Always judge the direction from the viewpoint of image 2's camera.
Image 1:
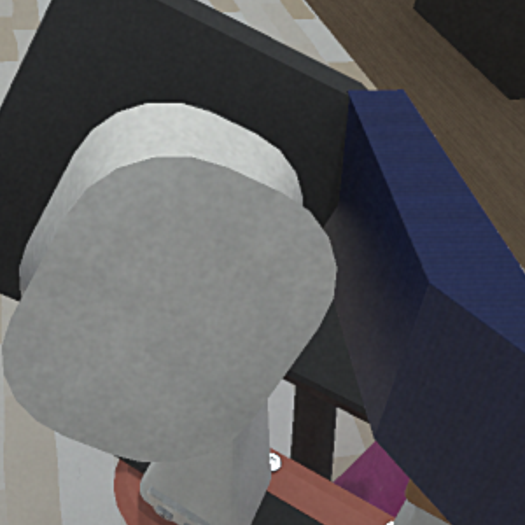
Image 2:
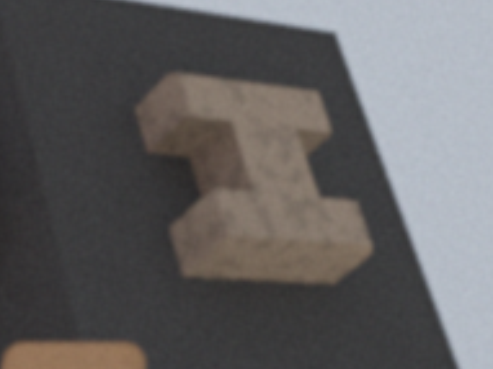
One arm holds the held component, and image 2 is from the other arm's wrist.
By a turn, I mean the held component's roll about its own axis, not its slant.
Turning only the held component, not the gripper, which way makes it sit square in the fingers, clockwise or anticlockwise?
clockwise
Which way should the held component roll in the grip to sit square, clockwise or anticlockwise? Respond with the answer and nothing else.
clockwise
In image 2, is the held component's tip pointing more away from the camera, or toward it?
toward
